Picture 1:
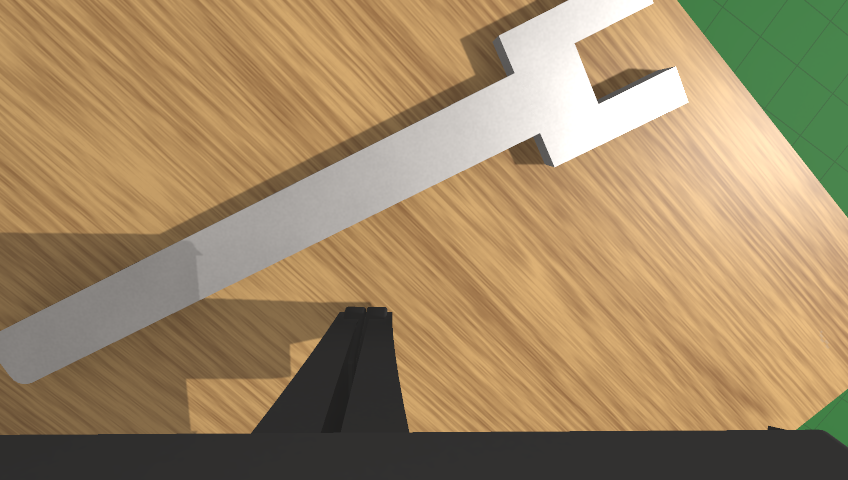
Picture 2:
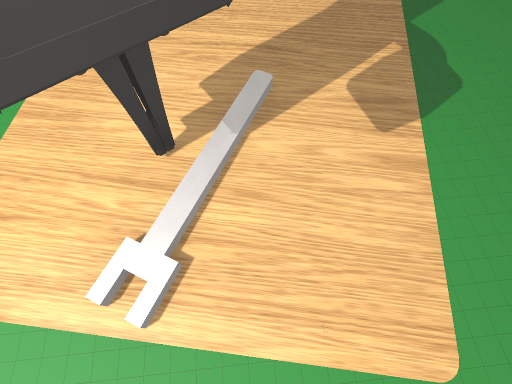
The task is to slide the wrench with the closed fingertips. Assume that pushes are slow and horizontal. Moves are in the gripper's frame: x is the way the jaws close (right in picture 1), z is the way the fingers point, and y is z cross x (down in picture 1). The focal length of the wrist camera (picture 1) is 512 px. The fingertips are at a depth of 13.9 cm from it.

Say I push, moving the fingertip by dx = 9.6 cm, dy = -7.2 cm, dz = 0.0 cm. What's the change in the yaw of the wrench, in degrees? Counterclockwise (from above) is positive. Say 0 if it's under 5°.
0

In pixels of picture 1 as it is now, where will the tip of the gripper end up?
(751, 49)

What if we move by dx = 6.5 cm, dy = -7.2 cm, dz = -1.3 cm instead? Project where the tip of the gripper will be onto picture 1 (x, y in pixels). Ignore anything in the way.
(654, 38)

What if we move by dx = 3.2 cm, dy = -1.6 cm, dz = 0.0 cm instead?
(486, 265)
